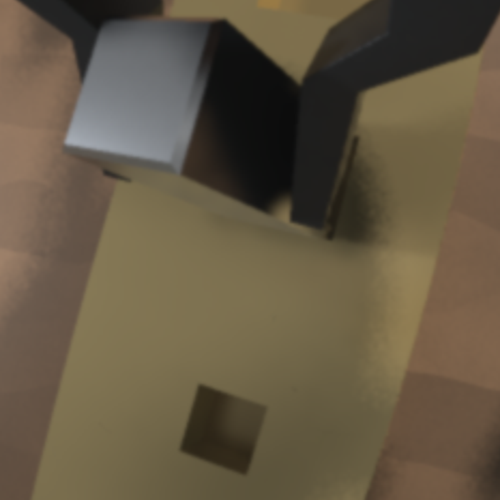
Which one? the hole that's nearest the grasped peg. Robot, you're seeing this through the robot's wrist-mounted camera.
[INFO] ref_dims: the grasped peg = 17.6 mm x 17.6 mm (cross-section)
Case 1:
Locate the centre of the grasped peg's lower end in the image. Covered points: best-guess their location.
(289, 176)
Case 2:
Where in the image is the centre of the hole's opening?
(295, 176)
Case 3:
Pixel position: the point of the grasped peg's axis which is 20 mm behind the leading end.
(228, 140)
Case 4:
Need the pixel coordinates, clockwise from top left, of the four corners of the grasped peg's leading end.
(259, 124), (345, 136), (320, 233), (235, 214)
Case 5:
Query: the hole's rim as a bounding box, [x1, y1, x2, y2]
[231, 115, 359, 241]
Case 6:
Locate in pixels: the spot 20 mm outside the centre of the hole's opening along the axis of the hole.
(266, 146)
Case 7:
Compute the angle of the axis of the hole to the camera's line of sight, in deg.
16.6
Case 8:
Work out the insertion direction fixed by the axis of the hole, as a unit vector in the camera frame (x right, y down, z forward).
[0.30, 0.16, 0.94]
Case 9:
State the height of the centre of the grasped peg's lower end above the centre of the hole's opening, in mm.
3.7
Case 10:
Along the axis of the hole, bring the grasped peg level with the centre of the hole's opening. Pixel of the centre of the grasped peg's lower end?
(293, 181)
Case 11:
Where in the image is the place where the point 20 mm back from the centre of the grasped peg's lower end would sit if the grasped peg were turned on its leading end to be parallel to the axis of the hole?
(257, 146)
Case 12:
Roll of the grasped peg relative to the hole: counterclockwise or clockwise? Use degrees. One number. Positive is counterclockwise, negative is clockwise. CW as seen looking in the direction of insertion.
0.8
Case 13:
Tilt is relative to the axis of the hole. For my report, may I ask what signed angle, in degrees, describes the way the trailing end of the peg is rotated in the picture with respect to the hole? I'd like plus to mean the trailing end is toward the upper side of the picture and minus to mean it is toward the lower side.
+3.6°
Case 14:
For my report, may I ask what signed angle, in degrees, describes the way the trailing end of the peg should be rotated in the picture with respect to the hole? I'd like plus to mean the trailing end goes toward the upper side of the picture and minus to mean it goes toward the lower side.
-3.6°
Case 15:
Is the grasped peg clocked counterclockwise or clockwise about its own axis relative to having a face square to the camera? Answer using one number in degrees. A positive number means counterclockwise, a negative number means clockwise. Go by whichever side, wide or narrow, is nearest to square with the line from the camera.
18.4
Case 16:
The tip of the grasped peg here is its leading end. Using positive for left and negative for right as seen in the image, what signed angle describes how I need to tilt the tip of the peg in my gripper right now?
12.3°
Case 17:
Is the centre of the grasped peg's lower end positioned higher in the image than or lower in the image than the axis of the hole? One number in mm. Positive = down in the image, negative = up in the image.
0.8
